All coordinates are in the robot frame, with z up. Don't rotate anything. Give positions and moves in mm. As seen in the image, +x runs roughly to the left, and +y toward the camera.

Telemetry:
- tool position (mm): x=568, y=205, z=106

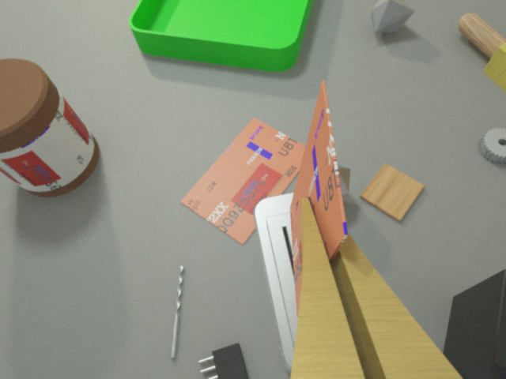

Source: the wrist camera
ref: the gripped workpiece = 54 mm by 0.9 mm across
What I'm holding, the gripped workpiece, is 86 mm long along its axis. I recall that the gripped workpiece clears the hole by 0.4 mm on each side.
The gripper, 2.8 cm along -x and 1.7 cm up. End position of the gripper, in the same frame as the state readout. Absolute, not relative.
x=540, y=205, z=123
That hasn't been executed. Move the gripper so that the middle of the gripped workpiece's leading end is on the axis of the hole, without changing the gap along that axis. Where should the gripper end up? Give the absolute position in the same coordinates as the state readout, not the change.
x=567, y=214, z=106
